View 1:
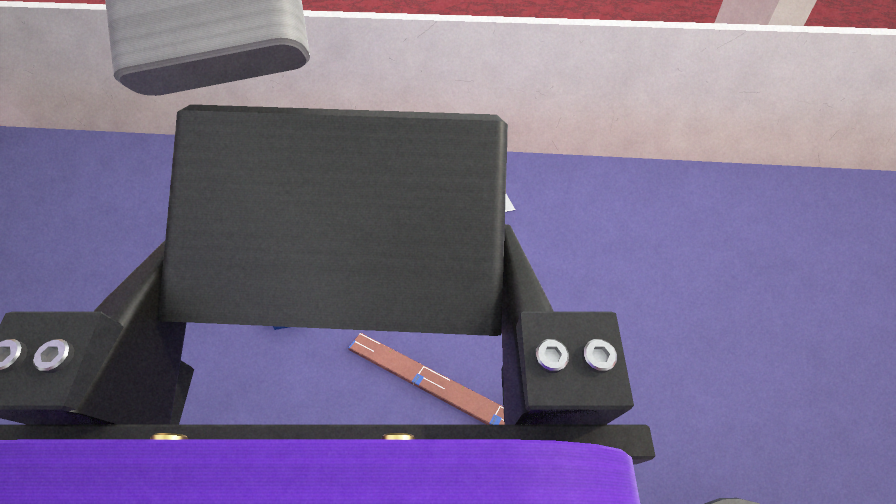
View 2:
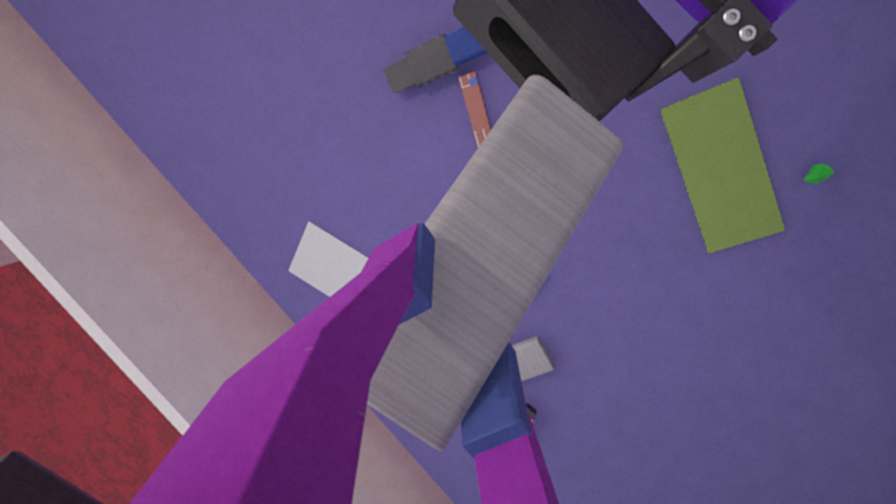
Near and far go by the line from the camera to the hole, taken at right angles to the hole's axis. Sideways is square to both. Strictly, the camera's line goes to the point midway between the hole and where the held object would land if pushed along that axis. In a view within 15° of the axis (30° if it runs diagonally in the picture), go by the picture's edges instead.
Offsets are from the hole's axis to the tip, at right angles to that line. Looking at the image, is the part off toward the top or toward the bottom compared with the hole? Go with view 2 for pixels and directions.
It's off toward the bottom of the image.

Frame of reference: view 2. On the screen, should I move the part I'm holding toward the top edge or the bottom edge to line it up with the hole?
top

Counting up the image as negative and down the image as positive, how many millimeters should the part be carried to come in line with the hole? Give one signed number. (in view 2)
-24 mm

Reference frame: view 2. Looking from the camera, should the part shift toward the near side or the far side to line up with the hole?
Far side

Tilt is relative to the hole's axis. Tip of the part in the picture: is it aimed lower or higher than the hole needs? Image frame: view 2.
higher

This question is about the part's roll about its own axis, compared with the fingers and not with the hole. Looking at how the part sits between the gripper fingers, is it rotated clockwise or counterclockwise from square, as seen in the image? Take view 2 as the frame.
Counterclockwise

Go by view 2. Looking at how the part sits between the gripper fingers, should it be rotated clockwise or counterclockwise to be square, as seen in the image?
Clockwise
